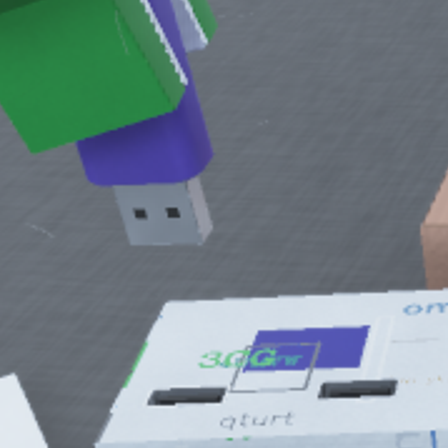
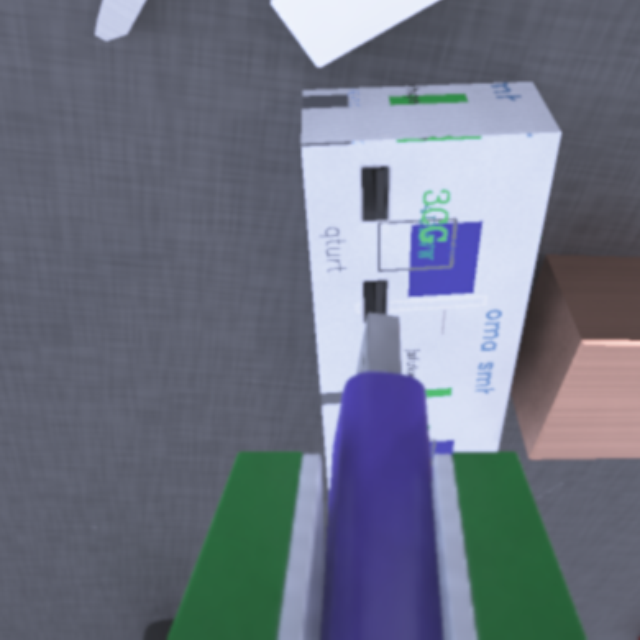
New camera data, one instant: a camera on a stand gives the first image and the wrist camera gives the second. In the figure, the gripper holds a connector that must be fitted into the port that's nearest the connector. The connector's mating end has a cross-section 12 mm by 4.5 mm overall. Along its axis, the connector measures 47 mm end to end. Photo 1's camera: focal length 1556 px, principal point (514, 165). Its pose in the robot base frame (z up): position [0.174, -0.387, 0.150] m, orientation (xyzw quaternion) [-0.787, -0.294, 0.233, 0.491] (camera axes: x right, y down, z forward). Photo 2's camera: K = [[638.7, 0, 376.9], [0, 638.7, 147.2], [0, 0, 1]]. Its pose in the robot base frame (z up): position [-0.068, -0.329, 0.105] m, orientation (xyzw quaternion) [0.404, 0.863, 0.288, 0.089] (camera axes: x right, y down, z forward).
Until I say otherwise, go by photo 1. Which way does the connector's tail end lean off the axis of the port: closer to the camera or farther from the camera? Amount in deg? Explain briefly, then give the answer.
Tip at (172, 237)
10 mm back along its center line: (155, 180)
If it were straight, that would be at (160, 177)
The difference has a component of 1.4 px closer to the camera
At about 2.63 px/mm, that's 1.4 / 2.63 = 0.5 mm
Its tail end leans asin(0.5 / 10) = 3° that way, so its tip points farther from the camera
Answer: 3° closer

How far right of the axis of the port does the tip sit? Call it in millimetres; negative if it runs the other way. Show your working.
Tip at (172, 237), port at (187, 396)
Gap along the axis ≈ 29.5 mm
Pushed straight in, it lands at (203, 402)
Its miss has a component of 14.7 px right
Scale that way ≈ 6.42 px/mm
Offset = 14.7 / 6.42 = 2.3 mm
Answer: 2.3

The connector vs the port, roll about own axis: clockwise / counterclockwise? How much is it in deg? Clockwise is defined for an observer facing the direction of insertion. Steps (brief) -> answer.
Across its tip, its midline runs from (135, 238) to (208, 236)
Matched to the port, that would run from (133, 241) to (210, 233)
So it's rolled about 9° clockwise
Answer: 9° clockwise

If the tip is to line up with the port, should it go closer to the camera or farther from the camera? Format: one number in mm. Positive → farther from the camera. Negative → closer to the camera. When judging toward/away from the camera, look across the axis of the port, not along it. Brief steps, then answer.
Photo 1: tip at (172, 237), port at (187, 396)
Photo 2: tip at (377, 343), port at (375, 194)
Let g be the gap along the axis, d the offset away from photo 1's camera, and s the offset to the right in photo 1
s ≈ 2.3 mm
In photo 1 it looks 23.8 mm out along the axis: 0.86 g + 0.51 d = 23.8
In photo 2 it looks -2.3 mm across the axis (right is positive): 0.97 d + 0.23 s = -2.3
Solving: g = 29.4 mm, d = -2.9 mm
Answer: 2.9

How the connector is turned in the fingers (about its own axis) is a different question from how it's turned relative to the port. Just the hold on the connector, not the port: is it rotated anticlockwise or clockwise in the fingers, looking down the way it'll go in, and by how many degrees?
Clockwise, 9°

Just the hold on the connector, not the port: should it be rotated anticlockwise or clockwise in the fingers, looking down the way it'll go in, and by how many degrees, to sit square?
Anticlockwise, 9°

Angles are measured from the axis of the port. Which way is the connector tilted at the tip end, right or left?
Right

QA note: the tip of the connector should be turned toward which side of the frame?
Left
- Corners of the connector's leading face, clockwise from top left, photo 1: (141, 230), (213, 228), (203, 244), (129, 246)
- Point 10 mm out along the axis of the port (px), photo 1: (176, 342)
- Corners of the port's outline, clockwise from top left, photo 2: (361, 166), (389, 165), (388, 220), (361, 221)
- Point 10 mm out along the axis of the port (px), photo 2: (380, 232)
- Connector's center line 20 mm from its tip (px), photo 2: (377, 479)
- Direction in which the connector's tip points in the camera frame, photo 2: [0.00, -0.52, 0.86]
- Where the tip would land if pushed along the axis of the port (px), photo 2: (364, 208)
